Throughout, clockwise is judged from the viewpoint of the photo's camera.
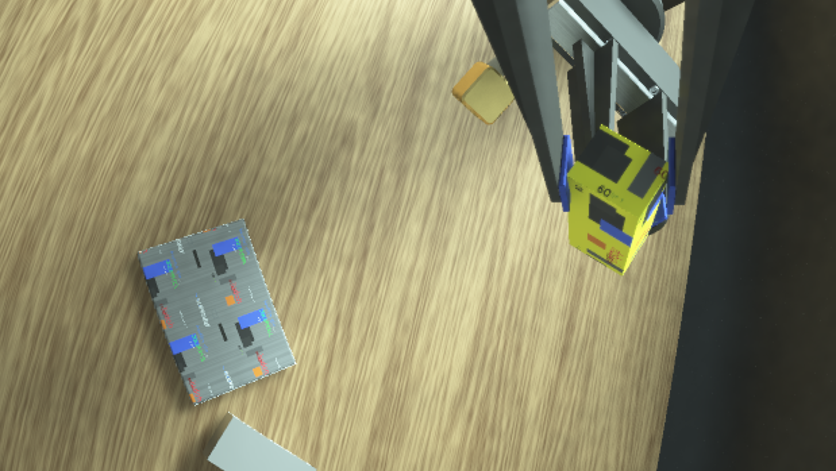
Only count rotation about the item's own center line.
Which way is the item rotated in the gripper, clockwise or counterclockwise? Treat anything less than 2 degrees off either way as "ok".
Clockwise

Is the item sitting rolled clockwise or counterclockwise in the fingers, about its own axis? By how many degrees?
29 degrees clockwise
